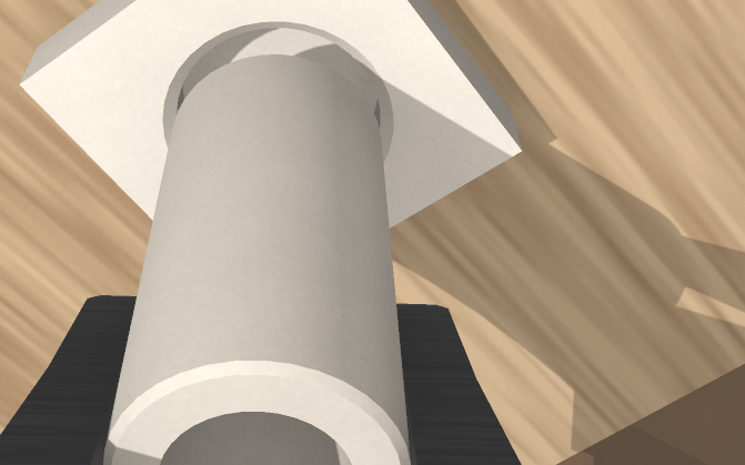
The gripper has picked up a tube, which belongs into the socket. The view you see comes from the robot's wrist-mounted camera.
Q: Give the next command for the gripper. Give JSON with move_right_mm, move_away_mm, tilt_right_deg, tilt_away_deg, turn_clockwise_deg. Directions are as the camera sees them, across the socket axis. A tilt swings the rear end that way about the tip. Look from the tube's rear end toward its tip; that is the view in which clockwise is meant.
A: {"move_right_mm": 0.1, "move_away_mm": 0.0, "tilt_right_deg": 0, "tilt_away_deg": 0, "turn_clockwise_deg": 0}

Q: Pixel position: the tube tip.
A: (276, 147)

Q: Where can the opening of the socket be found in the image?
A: (278, 126)

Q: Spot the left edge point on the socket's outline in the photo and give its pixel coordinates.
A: (175, 119)

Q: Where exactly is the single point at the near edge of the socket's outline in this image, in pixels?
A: (283, 33)

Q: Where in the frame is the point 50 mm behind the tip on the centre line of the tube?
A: (263, 372)

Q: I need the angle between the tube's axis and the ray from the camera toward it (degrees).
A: 32°

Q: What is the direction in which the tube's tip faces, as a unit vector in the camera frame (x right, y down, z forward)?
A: [0.02, -0.51, 0.86]

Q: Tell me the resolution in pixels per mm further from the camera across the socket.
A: 5.4

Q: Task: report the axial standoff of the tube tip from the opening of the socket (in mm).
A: 7 mm

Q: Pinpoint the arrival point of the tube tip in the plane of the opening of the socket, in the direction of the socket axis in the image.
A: (277, 126)

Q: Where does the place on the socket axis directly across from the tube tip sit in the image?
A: (276, 147)

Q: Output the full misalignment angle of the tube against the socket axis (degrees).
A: 0°
